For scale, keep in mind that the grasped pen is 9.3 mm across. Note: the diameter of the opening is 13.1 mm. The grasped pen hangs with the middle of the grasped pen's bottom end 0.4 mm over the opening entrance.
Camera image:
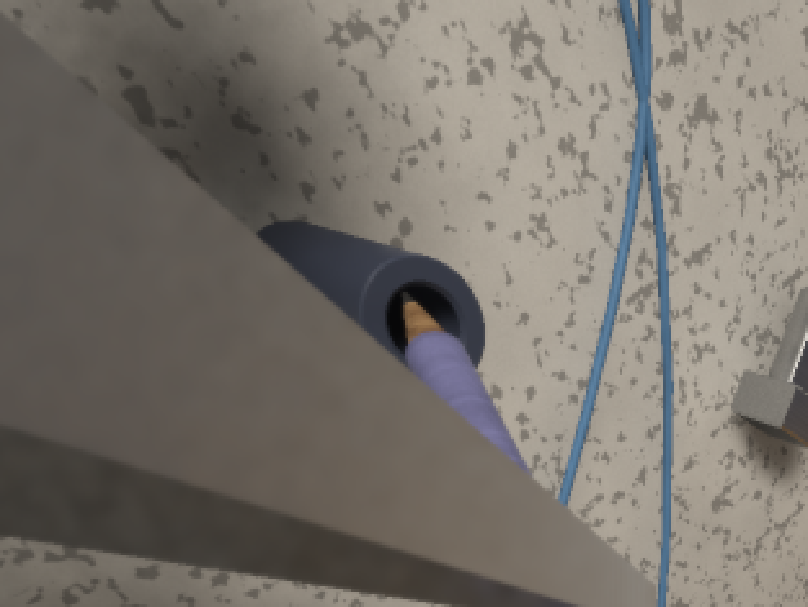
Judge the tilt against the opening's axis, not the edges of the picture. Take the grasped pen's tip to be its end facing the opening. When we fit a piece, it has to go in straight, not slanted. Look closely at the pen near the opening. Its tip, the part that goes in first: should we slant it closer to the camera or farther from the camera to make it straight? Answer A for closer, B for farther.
A
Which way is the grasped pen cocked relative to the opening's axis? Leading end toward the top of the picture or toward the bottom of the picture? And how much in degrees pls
Up, 30 degrees
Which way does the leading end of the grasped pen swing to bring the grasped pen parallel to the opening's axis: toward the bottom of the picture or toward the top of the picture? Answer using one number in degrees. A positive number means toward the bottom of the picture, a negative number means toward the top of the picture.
+30
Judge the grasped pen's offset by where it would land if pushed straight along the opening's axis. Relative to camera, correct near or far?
Far
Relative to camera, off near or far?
Near
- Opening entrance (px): x=427, y=327
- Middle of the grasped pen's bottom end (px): x=404, y=294
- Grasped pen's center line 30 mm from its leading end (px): x=468, y=418
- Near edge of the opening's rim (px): x=390, y=315
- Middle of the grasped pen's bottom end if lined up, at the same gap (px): x=429, y=327
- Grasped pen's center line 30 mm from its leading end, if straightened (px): x=511, y=329
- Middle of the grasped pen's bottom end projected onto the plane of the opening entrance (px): x=403, y=294
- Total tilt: 31 degrees
